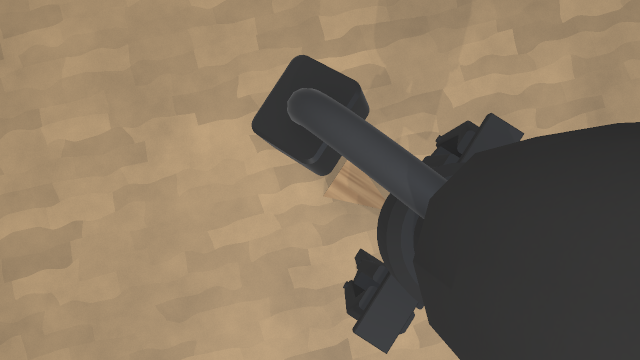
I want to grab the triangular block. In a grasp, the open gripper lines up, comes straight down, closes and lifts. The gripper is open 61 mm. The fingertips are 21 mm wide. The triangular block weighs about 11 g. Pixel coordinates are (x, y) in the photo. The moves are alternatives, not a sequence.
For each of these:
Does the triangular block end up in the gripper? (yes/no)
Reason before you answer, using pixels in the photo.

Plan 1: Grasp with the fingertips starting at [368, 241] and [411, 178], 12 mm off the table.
Way in: clear.
The fingers overlap it by 4 mm from their tips.
Width at the pads: 9 mm
Once gripped, the pads press on it about 20° from head-on.
Weight: about 11 g
Center of mass: [355, 187], 28 mm horizontally from the middle of where it's gripped
The pads can hold that.
Answer: yes

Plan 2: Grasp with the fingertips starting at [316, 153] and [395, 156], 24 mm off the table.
Way in: clear.
Between the pads: nothing. They close 7 mm short of it.
Answer: no
